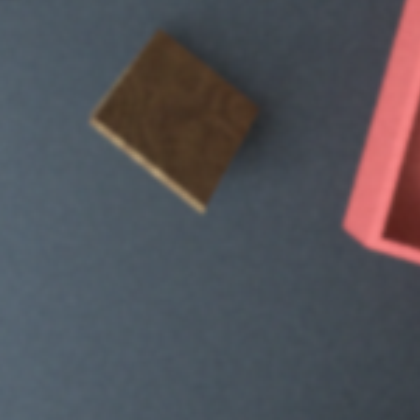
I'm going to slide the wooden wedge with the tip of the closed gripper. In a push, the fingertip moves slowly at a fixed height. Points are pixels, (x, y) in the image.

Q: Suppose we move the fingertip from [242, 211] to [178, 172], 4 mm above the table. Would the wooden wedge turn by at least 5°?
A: Yes.
